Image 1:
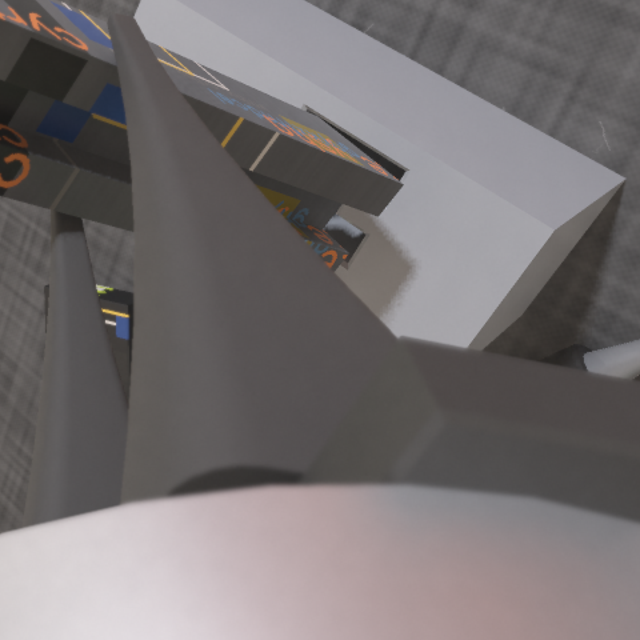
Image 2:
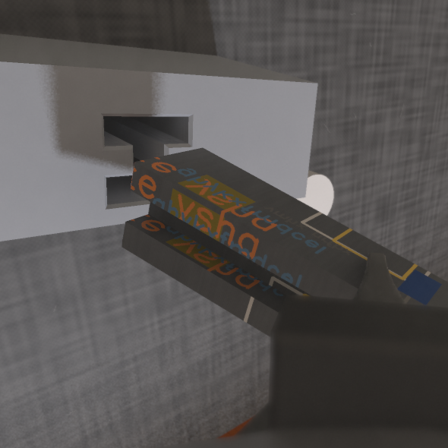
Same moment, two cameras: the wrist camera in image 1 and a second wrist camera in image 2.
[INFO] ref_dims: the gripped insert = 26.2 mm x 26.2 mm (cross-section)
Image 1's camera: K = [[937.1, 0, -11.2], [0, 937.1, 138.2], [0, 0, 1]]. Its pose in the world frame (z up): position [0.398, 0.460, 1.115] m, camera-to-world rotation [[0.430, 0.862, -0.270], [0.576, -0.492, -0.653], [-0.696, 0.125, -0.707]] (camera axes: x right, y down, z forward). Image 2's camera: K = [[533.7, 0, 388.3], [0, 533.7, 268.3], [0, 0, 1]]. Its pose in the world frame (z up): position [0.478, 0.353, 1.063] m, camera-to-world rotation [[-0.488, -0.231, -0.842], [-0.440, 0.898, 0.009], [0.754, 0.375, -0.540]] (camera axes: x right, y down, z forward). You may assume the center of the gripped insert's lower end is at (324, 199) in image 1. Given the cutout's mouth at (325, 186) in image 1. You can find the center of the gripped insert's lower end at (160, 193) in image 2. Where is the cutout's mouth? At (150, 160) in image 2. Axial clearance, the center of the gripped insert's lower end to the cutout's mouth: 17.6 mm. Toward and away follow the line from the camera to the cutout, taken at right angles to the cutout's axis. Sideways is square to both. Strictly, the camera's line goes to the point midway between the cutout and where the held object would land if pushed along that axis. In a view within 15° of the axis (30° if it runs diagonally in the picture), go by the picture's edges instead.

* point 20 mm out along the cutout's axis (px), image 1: (285, 201)
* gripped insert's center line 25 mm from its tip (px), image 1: (253, 173)
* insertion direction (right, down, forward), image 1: [0.70, -0.12, 0.71]
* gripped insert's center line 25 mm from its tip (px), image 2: (230, 234)
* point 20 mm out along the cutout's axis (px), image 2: (185, 178)
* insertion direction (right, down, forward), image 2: [-0.75, -0.37, 0.54]
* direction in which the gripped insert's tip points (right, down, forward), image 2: [-0.86, -0.48, 0.17]
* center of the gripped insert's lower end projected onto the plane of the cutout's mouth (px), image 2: (130, 176)
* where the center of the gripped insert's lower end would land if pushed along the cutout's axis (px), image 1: (358, 186)
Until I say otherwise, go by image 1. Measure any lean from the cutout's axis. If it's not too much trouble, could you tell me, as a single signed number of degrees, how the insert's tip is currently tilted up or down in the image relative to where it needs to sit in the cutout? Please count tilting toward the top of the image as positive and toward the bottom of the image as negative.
-23°
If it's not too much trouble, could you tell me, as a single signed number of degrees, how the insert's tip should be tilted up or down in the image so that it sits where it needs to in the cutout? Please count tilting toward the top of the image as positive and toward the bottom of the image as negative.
+23°
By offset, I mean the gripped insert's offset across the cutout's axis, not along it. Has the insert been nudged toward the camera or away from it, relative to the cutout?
Toward it
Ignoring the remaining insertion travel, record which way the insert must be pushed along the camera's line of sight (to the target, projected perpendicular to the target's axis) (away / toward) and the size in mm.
Away, 8 mm
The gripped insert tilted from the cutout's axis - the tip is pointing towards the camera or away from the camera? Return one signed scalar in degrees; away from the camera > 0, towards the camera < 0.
0
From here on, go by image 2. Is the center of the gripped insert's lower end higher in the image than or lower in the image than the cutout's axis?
lower
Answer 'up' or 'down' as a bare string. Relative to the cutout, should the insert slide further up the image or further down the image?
up
